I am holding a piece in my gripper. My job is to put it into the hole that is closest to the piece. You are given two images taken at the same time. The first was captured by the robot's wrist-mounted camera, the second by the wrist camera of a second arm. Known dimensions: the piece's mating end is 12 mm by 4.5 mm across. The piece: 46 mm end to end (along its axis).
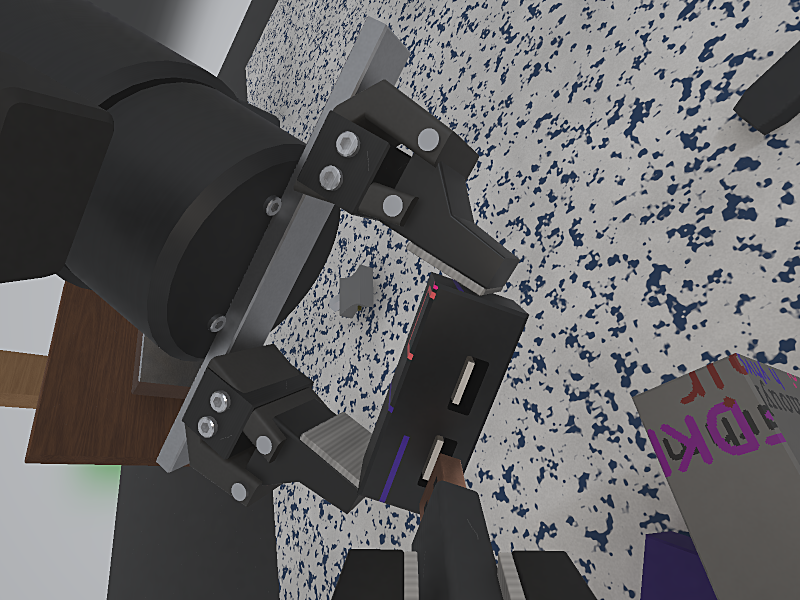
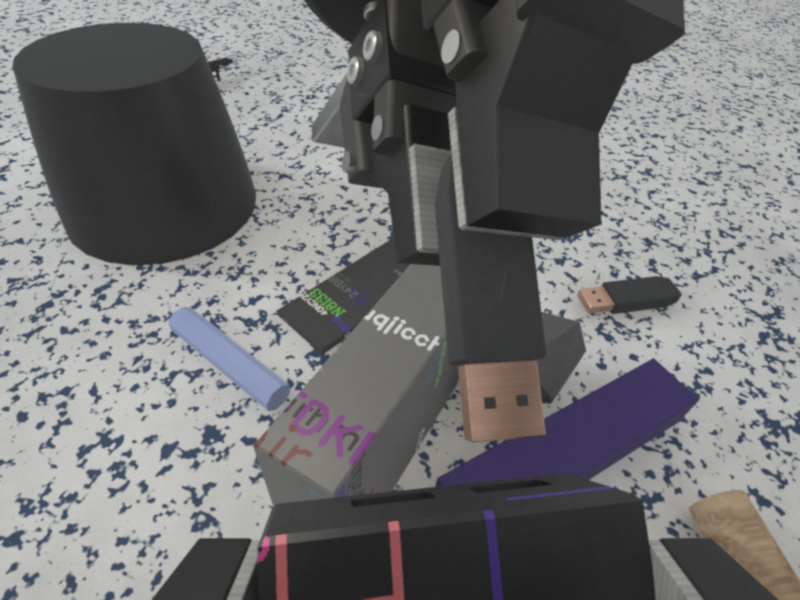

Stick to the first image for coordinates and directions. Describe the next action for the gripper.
It's lined up and straight, so push it straight in.
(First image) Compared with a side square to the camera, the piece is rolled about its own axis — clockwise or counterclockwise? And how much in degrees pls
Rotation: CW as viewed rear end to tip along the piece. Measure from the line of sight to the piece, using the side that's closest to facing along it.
Clockwise, 27°
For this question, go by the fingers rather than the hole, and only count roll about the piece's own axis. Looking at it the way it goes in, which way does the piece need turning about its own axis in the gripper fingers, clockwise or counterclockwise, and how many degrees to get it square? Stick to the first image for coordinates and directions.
19° counterclockwise
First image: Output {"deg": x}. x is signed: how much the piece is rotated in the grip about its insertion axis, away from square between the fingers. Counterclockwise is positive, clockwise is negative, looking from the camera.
{"deg": -19}
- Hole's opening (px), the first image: [437, 463]
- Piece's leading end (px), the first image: [439, 481]
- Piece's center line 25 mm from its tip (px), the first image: [451, 573]
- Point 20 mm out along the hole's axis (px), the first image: [444, 522]
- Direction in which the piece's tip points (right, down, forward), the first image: [0.01, -0.19, 0.98]
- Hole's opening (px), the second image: [510, 486]
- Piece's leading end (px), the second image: [504, 438]
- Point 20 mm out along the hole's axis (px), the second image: [496, 357]
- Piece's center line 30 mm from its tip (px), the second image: [485, 254]
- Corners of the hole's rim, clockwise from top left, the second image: [467, 487], [540, 479], [554, 484], [476, 493]
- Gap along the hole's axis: 7 mm
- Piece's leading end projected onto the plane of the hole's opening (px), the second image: [509, 486]
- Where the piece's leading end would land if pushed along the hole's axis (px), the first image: [437, 463]
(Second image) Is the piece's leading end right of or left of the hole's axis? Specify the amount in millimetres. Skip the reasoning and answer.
0 mm
